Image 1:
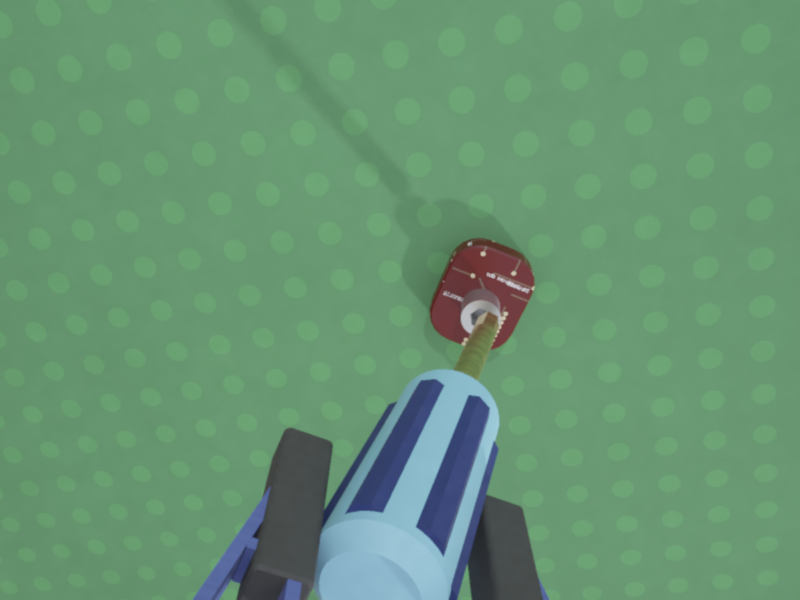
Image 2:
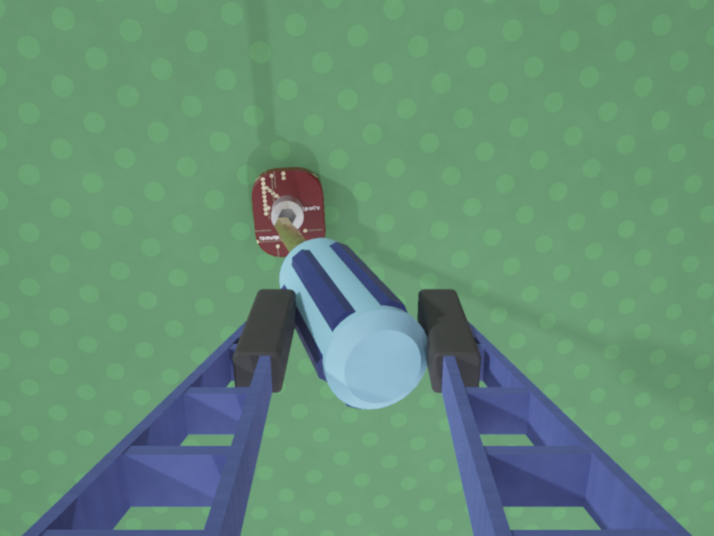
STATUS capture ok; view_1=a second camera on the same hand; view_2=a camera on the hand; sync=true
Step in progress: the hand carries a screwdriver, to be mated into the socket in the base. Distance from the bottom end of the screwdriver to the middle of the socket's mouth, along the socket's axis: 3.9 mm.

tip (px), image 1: (489, 321)
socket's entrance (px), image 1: (480, 318)
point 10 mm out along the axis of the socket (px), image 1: (481, 334)
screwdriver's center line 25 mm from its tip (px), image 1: (473, 357)
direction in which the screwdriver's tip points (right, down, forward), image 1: [0.27, -0.33, 0.90]
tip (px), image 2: (282, 225)
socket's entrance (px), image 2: (287, 216)
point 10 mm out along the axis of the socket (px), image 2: (287, 224)
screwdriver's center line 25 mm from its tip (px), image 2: (296, 245)
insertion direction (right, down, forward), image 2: [-0.10, -0.34, 0.94]
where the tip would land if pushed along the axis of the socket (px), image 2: (282, 222)
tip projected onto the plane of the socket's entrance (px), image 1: (488, 315)
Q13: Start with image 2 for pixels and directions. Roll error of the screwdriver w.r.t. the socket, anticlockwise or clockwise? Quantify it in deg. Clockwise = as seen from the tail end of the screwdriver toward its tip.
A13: clockwise, 2°
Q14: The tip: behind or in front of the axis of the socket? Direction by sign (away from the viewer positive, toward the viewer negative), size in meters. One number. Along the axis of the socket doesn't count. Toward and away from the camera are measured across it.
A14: 0.0020
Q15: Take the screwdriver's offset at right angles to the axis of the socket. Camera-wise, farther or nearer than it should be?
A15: Farther
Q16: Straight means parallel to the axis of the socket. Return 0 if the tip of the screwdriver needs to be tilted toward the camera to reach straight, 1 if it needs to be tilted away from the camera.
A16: 0
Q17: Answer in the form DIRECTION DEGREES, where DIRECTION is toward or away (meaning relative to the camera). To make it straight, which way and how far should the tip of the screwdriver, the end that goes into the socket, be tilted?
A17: toward 2
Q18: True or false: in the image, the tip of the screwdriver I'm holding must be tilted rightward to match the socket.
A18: True
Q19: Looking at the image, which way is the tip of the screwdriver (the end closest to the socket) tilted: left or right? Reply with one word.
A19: left
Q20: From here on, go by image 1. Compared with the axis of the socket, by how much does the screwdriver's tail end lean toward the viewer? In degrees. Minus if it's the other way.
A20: 4
